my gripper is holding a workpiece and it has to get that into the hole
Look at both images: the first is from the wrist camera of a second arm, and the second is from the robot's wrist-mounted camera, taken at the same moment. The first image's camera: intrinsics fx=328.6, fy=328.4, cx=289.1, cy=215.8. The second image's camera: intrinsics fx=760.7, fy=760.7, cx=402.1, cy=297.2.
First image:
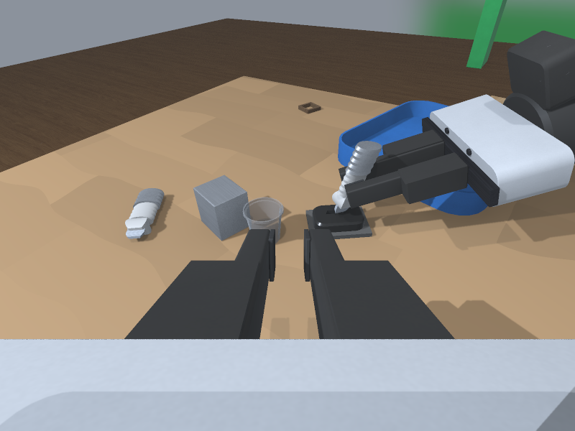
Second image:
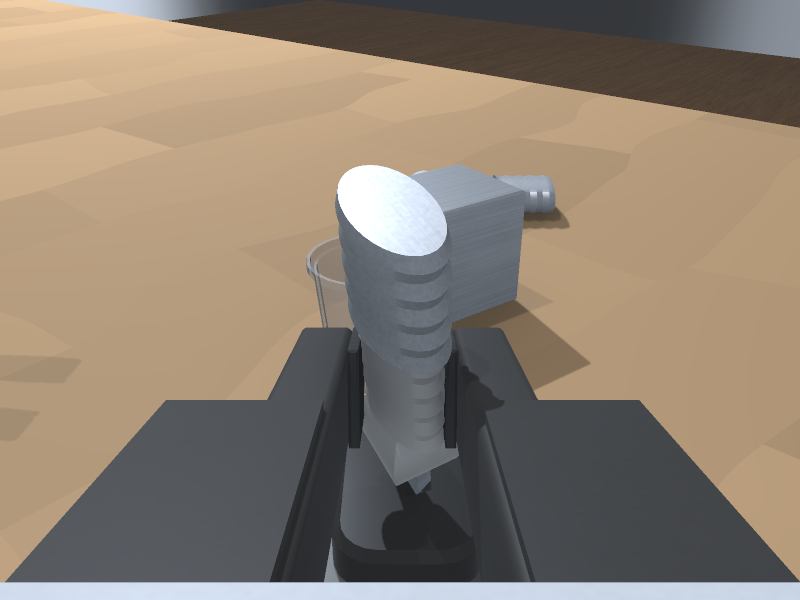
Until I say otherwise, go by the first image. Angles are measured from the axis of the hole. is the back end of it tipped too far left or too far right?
right
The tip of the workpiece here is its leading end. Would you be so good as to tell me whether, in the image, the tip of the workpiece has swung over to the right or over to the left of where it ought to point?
It has swung 16° over to the left.
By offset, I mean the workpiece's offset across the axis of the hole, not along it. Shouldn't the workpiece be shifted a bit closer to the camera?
No
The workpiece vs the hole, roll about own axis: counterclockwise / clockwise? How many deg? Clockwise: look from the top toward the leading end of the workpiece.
Counterclockwise, 27°
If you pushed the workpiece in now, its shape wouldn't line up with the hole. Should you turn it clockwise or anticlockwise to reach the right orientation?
Turn it clockwise.
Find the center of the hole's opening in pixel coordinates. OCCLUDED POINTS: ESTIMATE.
(335,211)
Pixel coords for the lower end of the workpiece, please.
(339,211)
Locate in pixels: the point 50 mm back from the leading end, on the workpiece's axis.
(362,160)
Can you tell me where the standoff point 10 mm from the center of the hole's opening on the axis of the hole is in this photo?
(335,202)
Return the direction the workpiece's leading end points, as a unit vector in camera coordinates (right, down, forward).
[-0.24, 0.73, 0.63]
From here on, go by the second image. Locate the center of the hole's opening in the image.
(418,466)
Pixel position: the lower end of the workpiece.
(408,470)
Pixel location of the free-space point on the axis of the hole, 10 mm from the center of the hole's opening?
(419,426)
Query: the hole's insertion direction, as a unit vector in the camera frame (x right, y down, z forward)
[-0.01, 0.88, 0.48]
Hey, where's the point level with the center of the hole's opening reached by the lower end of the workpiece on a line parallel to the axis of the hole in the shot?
(408,478)
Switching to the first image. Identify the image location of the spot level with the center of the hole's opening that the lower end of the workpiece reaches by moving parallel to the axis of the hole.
(339,213)
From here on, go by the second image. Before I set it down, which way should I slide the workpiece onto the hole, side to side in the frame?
Right
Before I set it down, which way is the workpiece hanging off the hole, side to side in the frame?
Left
